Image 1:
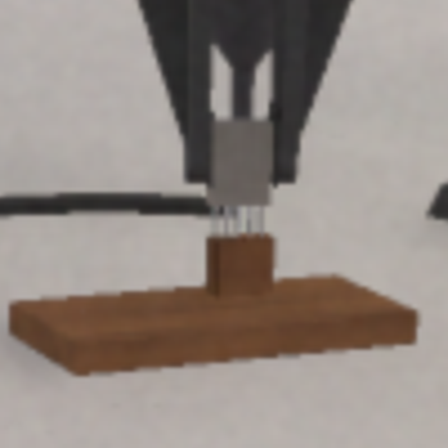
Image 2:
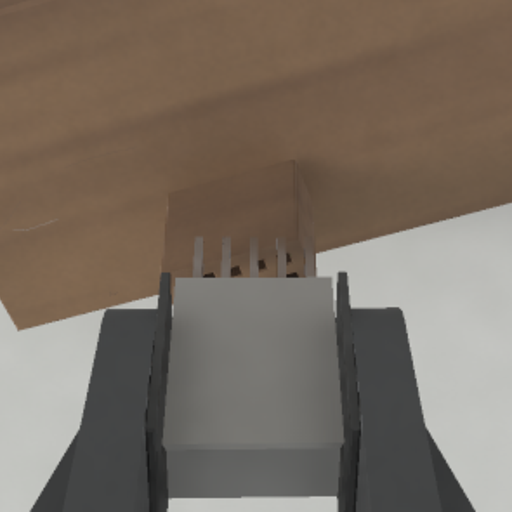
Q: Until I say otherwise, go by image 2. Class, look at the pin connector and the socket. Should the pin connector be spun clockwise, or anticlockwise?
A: anticlockwise
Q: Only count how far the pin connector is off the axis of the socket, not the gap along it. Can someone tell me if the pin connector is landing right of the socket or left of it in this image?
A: It's landing right of it.
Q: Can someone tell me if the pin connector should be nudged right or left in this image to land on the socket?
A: It should be nudged left.
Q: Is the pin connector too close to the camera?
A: Yes.
